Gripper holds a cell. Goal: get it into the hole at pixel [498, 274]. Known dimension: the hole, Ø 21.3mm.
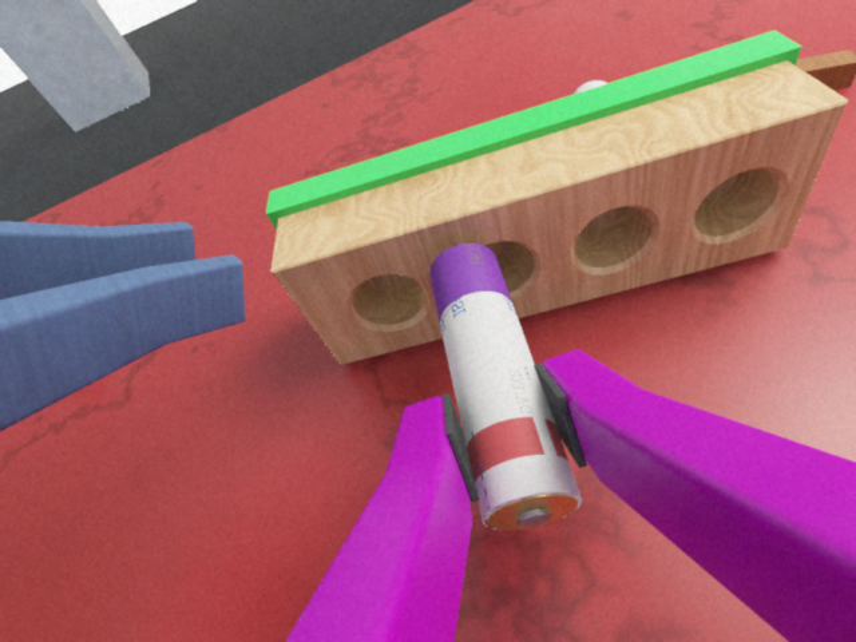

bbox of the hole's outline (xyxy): [461, 245, 535, 300]
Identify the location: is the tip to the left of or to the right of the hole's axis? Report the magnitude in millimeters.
8.9 mm left
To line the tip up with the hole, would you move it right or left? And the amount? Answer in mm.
8.9 mm right
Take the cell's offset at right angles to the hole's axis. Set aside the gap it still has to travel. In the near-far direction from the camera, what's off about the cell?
It's too near the camera.
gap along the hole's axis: 2.9 mm
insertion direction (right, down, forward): [-0.11, -0.75, 0.65]
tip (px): (463, 268)
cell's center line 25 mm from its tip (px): (483, 341)
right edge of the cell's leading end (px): (496, 258)
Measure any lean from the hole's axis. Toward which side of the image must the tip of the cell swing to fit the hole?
Right
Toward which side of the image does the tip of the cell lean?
Left
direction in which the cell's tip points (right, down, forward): [-0.14, -0.75, 0.65]
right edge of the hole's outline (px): (535, 264)
